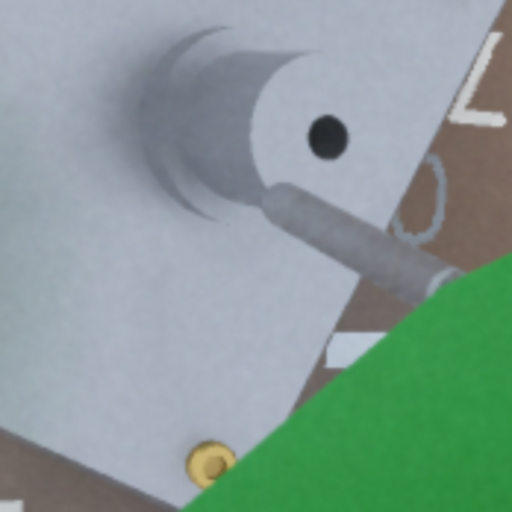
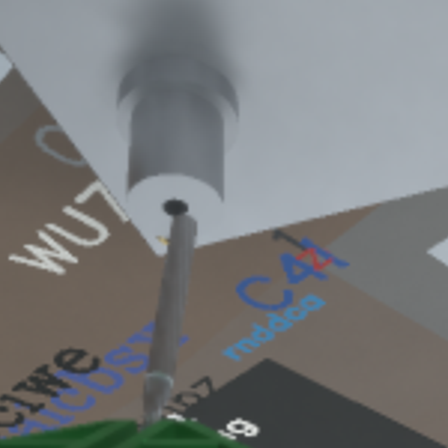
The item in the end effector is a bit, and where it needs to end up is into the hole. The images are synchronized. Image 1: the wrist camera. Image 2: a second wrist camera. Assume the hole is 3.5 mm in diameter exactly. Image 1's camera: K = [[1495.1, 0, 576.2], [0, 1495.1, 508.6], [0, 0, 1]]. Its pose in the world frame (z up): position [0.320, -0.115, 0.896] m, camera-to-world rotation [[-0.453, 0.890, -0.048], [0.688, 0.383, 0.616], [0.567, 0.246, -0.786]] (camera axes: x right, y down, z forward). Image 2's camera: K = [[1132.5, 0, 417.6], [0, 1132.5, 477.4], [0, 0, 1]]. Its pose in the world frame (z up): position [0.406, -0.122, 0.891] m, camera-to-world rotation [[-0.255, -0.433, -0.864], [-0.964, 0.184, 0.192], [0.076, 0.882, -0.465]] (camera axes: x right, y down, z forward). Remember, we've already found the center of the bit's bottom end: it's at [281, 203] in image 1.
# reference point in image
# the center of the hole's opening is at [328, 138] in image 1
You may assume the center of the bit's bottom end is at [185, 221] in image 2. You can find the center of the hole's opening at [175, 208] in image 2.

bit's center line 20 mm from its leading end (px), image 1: [408, 272]
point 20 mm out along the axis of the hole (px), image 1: [455, 152]
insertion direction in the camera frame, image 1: [-0.57, -0.25, 0.79]
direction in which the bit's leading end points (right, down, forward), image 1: [-0.54, -0.37, 0.76]
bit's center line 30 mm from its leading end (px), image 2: [153, 414]
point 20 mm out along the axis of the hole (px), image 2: [171, 328]
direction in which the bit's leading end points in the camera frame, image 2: [0.00, -0.83, 0.56]
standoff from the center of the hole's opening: 10.4 mm
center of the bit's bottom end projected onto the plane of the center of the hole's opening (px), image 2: [186, 159]
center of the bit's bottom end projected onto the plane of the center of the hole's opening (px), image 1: [225, 191]

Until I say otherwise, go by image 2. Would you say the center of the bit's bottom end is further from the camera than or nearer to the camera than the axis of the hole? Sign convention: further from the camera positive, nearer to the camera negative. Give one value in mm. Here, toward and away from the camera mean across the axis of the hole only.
-9.5

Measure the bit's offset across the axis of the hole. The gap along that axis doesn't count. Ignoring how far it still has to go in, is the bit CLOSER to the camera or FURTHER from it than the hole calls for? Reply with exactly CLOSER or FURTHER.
CLOSER

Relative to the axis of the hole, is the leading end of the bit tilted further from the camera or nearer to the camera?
further

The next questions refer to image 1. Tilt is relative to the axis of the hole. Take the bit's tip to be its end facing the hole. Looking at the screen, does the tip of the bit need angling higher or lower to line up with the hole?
Lower

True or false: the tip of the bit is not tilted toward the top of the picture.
False
